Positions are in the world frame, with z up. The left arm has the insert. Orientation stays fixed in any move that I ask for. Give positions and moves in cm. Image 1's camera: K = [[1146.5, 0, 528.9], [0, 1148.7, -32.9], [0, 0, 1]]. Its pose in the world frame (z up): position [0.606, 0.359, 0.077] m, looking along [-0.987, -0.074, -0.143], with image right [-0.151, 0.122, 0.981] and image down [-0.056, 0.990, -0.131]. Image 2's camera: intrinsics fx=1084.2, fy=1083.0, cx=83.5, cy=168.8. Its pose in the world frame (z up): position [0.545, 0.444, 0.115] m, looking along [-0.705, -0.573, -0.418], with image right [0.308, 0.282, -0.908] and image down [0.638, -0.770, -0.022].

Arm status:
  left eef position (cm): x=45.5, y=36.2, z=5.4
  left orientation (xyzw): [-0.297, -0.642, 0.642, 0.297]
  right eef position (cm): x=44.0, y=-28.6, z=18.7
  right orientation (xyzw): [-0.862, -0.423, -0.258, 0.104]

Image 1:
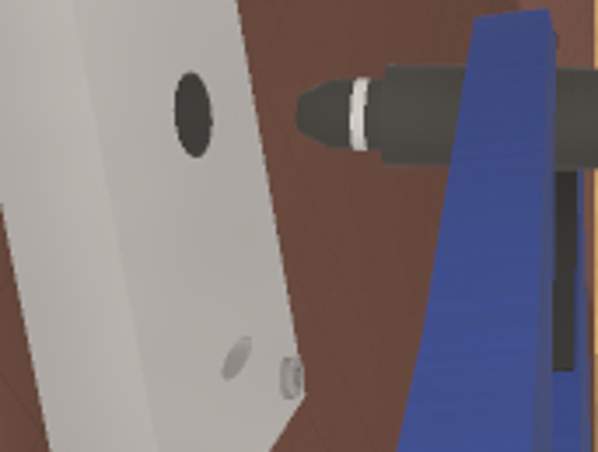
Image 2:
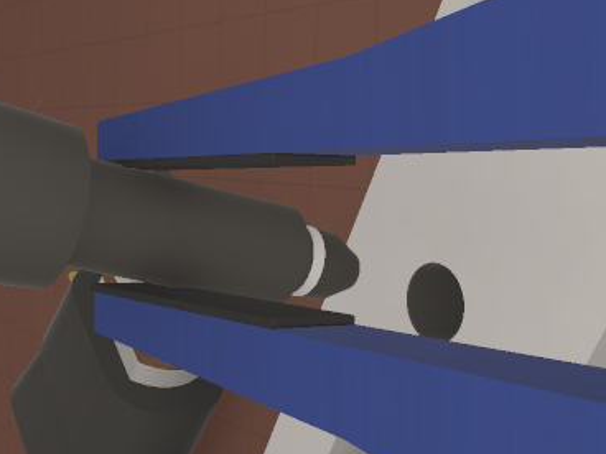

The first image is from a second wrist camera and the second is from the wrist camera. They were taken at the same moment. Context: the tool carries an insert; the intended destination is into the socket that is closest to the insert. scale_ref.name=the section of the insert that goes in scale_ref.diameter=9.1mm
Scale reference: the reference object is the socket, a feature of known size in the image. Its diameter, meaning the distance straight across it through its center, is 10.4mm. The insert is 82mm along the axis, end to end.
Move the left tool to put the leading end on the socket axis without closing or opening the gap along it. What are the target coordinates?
x=46.0, y=36.1, z=5.4
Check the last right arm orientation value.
[-0.862, -0.423, -0.258, 0.104]
